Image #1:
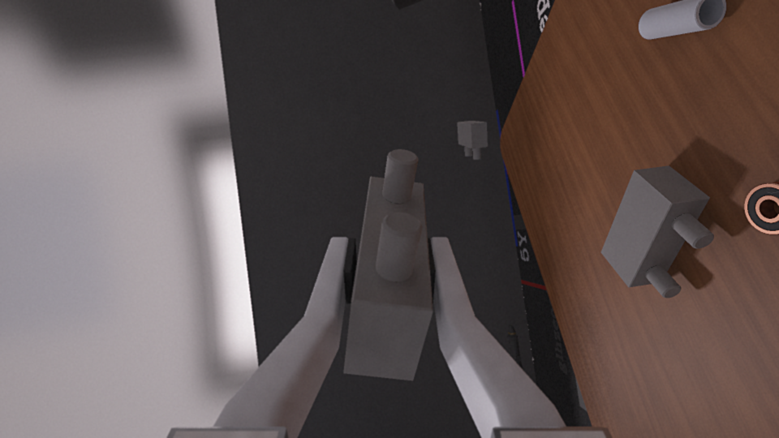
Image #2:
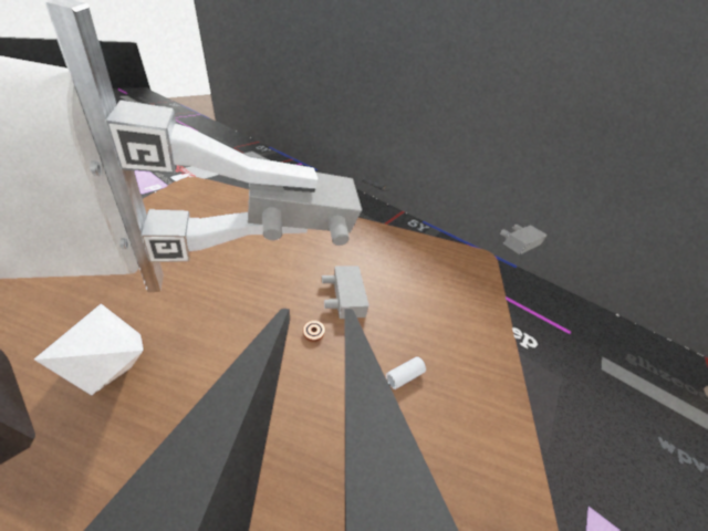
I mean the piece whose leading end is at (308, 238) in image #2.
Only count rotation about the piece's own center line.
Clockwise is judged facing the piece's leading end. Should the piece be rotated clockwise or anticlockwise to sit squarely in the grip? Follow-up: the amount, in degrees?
anticlockwise, 1.9 degrees
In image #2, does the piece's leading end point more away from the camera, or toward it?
toward
